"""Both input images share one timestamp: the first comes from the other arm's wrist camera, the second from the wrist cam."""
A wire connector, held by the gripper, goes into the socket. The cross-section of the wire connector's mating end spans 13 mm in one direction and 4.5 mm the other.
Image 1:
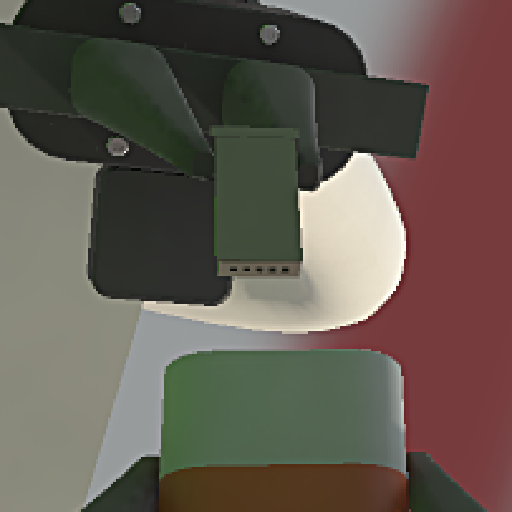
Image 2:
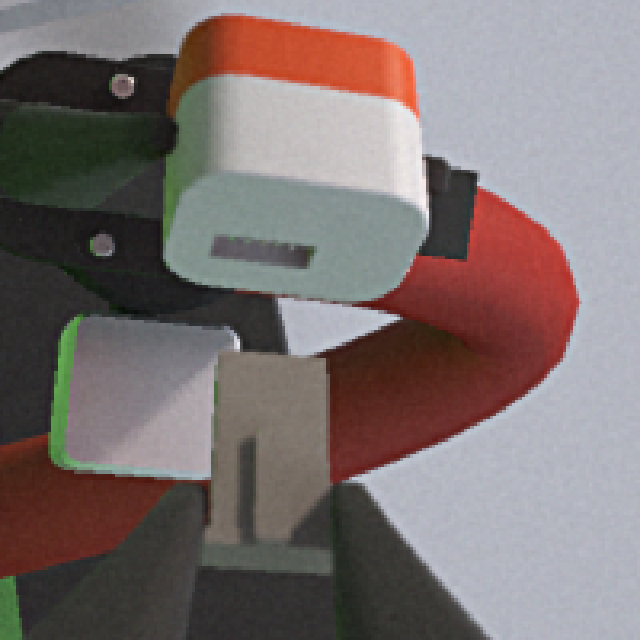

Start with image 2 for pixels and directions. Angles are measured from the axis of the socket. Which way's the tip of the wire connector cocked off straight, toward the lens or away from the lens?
Away
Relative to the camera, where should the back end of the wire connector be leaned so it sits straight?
Away from the camera
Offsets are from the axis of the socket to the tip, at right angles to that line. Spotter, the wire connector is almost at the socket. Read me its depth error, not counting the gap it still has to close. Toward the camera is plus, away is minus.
+4.5 mm
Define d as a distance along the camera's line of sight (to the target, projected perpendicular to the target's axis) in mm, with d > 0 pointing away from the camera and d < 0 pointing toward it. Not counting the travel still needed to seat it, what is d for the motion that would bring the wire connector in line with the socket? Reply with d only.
4.5
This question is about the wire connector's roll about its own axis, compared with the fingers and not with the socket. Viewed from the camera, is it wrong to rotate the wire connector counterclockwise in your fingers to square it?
No
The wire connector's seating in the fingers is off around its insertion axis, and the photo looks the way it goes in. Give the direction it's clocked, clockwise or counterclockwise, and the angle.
clockwise, 8°
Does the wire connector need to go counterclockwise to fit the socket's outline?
No
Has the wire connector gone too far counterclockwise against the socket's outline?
Yes
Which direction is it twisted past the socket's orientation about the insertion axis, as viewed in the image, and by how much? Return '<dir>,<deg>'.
counterclockwise,6
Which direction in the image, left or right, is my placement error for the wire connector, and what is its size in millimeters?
Right, 0.9 mm
